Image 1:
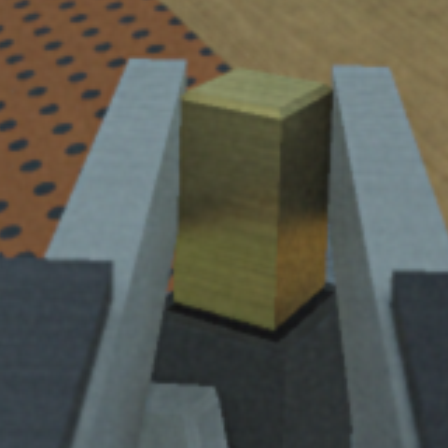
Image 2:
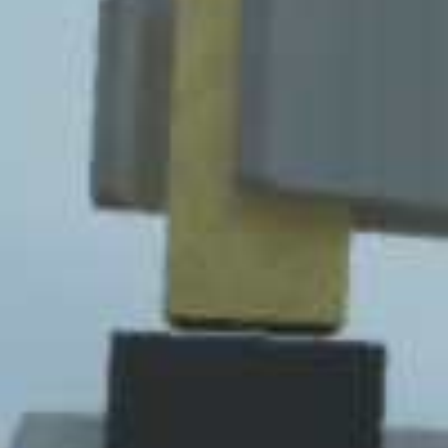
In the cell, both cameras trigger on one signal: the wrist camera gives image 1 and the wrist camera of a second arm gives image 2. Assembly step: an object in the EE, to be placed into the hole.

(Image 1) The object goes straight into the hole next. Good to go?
Yes. It's lined up and straight, so guide it straight in.
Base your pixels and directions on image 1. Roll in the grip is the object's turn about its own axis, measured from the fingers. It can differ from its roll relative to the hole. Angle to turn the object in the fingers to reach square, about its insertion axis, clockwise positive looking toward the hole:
-28°
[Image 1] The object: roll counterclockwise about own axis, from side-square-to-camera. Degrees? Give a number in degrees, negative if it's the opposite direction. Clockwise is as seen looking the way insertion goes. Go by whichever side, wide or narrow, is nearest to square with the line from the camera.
-28
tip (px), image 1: [250, 299]
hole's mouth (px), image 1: [251, 300]
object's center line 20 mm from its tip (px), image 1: [255, 160]
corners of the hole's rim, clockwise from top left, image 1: [164, 309], [228, 263], [335, 291], [277, 343]
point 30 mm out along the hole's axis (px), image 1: [258, 90]
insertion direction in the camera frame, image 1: [-0.03, 0.98, 0.19]
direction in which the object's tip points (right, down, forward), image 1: [-0.03, 0.98, 0.19]
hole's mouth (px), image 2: [248, 337]
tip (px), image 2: [253, 333]
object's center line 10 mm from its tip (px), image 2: [258, 217]
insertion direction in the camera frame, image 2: [-0.05, 1.00, -0.05]
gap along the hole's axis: 0 mm
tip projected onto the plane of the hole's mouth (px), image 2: [253, 337]
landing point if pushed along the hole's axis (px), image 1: [250, 301]
